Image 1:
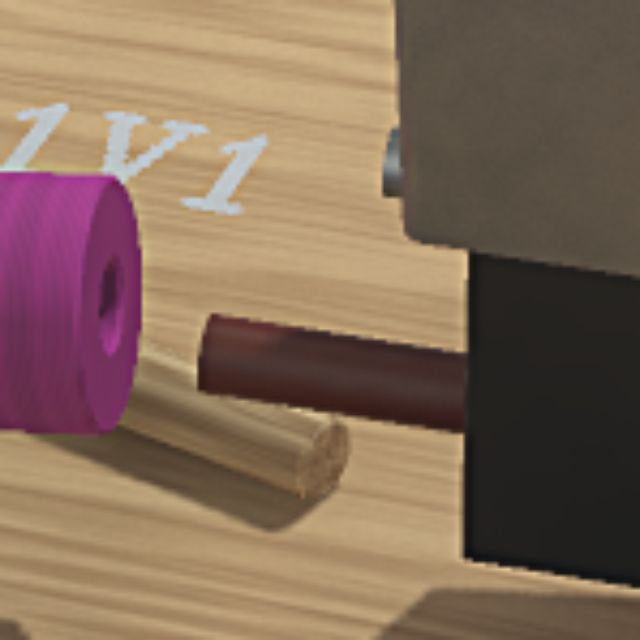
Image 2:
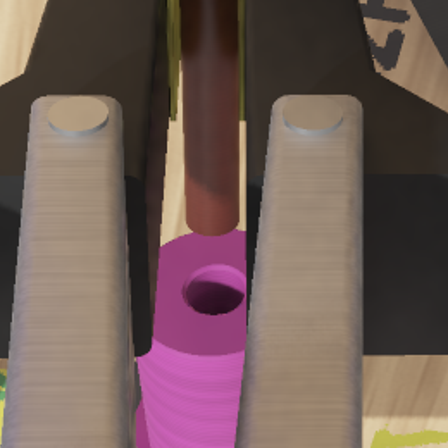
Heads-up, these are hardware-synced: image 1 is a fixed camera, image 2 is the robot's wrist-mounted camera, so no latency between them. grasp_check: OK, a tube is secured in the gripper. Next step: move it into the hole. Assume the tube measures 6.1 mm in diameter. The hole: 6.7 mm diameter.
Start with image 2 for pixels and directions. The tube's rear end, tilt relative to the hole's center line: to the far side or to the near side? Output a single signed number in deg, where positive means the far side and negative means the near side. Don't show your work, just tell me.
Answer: +6

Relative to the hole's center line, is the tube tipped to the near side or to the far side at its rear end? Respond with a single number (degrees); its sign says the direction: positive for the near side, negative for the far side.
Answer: -6

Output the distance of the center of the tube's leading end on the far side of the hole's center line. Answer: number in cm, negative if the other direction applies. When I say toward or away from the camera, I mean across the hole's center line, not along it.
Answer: +0.4

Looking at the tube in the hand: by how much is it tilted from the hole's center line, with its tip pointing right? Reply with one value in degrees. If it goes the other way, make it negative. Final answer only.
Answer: -4

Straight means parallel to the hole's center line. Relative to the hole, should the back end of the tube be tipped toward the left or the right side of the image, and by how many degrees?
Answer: Toward the left side, 4 degrees
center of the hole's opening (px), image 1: (112, 305)
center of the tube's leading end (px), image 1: (206, 353)
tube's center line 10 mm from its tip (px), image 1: (335, 373)
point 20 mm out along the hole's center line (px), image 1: (373, 314)
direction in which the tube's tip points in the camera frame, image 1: [-0.97, -0.15, 0.19]
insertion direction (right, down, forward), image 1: [-0.97, -0.04, 0.22]
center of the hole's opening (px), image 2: (215, 289)
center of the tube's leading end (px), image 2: (212, 218)
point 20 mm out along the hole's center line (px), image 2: (202, 159)
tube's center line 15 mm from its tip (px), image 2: (210, 109)
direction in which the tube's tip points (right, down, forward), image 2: [-0.01, 0.86, 0.51]
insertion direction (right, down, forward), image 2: [0.04, 0.80, 0.60]
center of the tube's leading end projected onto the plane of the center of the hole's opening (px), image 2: (216, 260)
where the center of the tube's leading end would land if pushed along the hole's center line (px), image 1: (119, 349)

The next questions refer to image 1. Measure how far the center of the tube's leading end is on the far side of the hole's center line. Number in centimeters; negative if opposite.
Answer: +0.3

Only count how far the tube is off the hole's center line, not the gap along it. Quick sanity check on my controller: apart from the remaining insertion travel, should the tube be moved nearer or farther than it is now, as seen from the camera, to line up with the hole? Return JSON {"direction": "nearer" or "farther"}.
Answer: {"direction": "nearer"}
